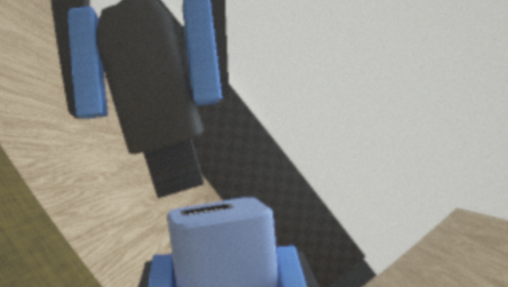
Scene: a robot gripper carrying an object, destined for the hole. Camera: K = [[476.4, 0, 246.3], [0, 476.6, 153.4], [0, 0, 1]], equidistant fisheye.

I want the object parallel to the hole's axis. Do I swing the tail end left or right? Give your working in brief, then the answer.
Tip at [180, 190]
30 mm back along its center line: [145, 71]
If it were straight, that would be at [166, 67]
The difference has a component of 21.4 px left
At about 4.17 px/mm, that's 21.4 / 4.17 = 5.1 mm
Its tail end leans asin(5.1 / 30) = 10° that way, so its tip points right
Answer: Right
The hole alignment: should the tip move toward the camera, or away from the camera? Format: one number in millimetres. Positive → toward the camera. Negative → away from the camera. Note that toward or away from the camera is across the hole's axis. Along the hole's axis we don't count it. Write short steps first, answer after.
Tip at [180, 190], hole at [206, 209]
Gap along the axis ≈ 8.6 mm
Pushed straight in, it lands at [185, 223]
Its miss has a component of 11.6 px toward the camera
Scale that way ≈ 0.95 px/mm
Offset = 11.6 / 0.95 = 12.2 mm
Answer: -12.2
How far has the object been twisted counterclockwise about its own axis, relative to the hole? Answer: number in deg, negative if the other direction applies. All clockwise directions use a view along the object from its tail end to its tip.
-5
